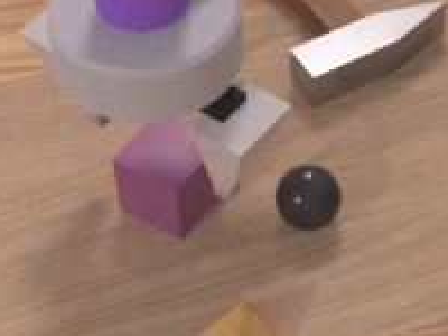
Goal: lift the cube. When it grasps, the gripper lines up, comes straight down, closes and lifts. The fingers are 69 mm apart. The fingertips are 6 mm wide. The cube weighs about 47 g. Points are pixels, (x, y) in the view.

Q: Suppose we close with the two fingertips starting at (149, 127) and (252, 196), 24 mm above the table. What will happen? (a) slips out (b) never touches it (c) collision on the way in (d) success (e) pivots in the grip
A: d
